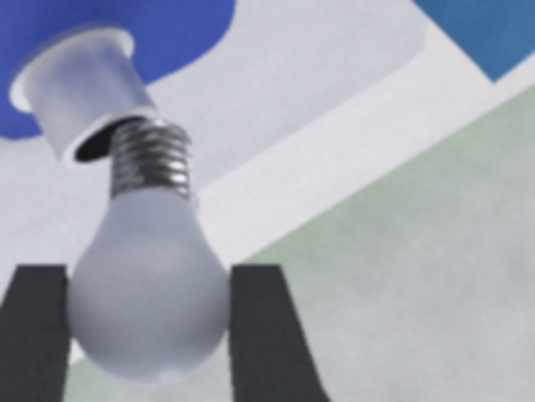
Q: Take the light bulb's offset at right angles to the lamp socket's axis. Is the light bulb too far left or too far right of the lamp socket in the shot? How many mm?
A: Right, 5 mm
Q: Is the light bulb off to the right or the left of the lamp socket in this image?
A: The right
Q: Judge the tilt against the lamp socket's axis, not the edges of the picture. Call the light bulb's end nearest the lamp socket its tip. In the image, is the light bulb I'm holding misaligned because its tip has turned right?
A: Yes
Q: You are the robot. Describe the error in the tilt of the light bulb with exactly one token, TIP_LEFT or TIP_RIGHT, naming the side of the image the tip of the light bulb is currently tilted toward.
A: TIP_RIGHT
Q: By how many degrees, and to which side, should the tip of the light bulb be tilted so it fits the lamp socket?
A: 25.2° to the left
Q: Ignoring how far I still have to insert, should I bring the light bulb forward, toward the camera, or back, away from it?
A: I should bring it back.
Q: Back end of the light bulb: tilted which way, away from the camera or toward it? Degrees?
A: Toward the camera, 18.7°
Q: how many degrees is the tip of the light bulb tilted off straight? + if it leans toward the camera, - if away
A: -18.7°
